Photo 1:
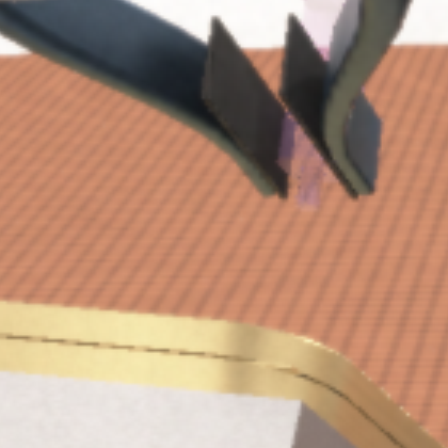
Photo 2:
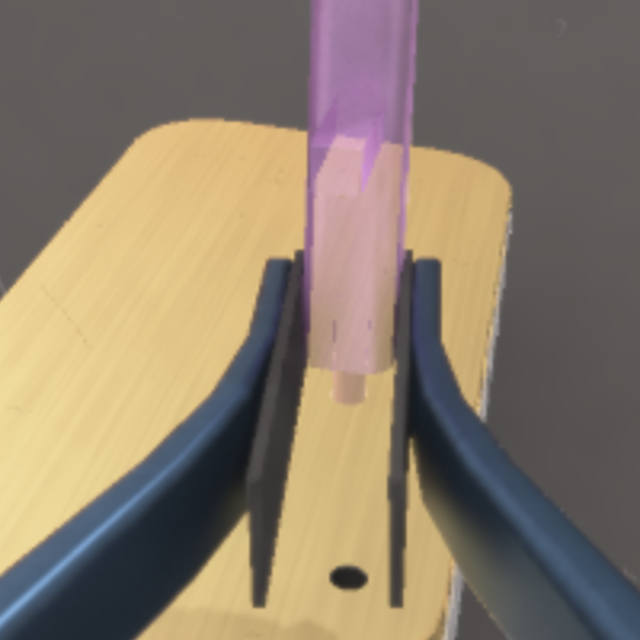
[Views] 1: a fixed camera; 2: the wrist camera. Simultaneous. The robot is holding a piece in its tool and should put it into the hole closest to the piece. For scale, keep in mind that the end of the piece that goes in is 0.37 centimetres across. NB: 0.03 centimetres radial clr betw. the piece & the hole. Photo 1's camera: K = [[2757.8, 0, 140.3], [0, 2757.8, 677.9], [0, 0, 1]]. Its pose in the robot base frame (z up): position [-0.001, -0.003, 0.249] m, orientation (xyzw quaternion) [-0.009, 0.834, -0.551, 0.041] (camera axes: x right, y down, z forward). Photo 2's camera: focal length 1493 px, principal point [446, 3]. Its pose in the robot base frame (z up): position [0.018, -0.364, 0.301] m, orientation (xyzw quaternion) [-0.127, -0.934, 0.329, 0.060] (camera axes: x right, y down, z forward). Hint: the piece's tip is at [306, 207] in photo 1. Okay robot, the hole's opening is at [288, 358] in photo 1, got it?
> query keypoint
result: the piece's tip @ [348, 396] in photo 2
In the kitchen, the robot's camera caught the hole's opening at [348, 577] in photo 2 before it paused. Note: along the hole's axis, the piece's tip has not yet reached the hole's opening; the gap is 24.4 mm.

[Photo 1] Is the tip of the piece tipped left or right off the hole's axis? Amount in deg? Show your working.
Tip at [306, 207]
30 mm back along its center line: [336, 29]
If it were straight, that would be at [346, 29]
The difference has a component of 9.2 px left
At about 6.28 px/mm, that's 9.2 / 6.28 = 1.5 mm
Its tail end leans asin(1.5 / 30) = 3° that way, so its tip points right
Answer: 3 degrees right
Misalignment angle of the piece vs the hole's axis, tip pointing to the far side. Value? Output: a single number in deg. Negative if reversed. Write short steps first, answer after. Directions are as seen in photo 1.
Tip at [306, 207]
30 mm back along its center line: [336, 29]
If it were straight, that would be at [346, 29]
The difference has a component of 0.9 px to the far side
At about 2.39 px/mm, that's 0.9 / 2.39 = 0.4 mm
Its tail end leans asin(0.4 / 30) = 1° that way, so its tip points to the near side
Answer: -1
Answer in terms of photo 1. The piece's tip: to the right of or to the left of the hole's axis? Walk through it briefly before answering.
Tip at [306, 207], hole at [288, 358]
Gap along the axis ≈ 24.4 mm
Pushed straight in, it lands at [273, 354]
Its miss has a component of 15.1 px left
Scale that way ≈ 6.38 px/mm
Offset = 15.1 / 6.38 = 2.4 mm
Answer: left
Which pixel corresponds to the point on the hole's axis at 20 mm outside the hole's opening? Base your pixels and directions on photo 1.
[315, 237]
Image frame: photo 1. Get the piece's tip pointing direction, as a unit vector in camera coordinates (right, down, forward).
[-0.17, 0.97, -0.15]
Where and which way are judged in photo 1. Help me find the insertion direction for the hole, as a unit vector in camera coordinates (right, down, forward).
[-0.22, 0.97, -0.14]
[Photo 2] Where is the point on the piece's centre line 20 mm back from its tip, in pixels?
[355, 230]
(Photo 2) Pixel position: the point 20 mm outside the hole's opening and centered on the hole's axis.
[364, 426]
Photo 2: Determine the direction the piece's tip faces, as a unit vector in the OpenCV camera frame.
[-0.06, 0.96, 0.29]
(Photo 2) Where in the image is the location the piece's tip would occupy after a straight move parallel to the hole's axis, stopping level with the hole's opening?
[330, 583]
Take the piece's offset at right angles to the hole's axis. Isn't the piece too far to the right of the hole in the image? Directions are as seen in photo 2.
No
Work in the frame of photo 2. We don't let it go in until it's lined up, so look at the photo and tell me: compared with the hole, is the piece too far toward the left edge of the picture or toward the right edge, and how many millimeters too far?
Toward the left edge, 2.1 mm
